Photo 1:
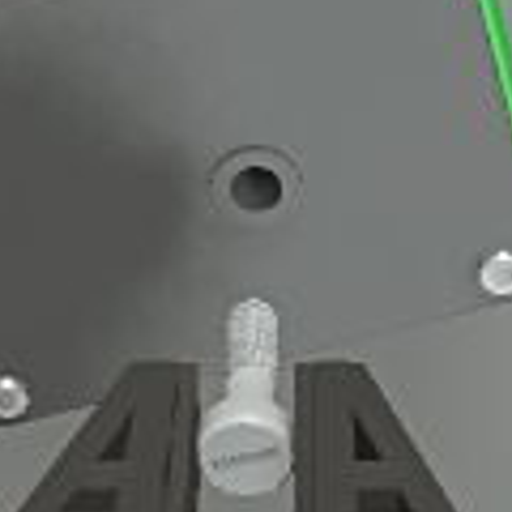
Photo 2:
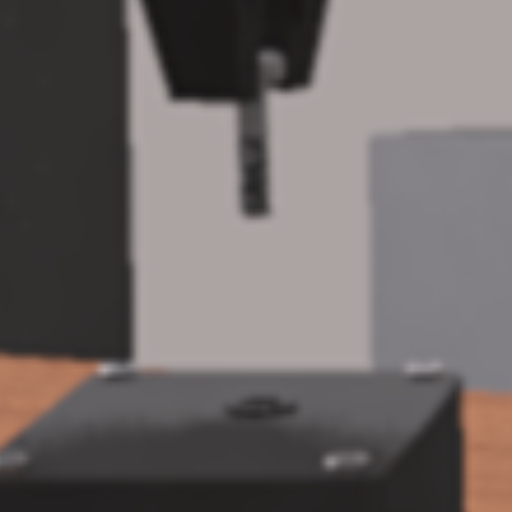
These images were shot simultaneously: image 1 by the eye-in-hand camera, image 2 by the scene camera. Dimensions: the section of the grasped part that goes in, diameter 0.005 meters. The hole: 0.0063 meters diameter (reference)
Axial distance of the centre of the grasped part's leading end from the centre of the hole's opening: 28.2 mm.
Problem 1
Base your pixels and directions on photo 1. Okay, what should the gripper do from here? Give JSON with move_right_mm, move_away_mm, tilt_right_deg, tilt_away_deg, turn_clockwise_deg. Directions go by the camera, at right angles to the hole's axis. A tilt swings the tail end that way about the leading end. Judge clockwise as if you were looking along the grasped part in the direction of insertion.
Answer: {"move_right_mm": -0.4, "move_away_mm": 0.1, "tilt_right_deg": 0, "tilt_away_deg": 0, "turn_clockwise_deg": 0}

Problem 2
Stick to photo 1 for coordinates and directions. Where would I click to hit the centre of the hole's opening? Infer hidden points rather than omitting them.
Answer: [256, 189]

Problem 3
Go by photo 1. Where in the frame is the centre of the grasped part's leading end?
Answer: [252, 319]

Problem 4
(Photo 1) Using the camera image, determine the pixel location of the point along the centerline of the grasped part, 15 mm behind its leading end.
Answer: [248, 403]

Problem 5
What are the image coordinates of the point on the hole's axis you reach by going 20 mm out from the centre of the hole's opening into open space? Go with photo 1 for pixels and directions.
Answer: [251, 278]

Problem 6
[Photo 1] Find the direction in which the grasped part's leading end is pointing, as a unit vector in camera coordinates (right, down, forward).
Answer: [0.00, -0.60, 0.80]

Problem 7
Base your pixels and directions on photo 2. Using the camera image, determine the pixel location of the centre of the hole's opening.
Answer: [261, 401]

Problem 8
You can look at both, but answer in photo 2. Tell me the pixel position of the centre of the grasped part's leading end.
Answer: [255, 215]

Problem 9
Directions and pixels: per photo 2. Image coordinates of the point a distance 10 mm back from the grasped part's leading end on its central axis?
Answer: [252, 148]

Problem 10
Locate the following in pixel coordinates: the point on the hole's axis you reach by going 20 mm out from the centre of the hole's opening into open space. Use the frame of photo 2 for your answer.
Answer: [256, 270]

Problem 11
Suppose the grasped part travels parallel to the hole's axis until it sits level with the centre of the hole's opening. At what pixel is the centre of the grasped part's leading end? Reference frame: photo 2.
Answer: [262, 401]

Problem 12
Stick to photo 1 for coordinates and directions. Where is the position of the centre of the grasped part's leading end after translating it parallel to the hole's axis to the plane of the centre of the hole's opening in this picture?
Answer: [259, 189]
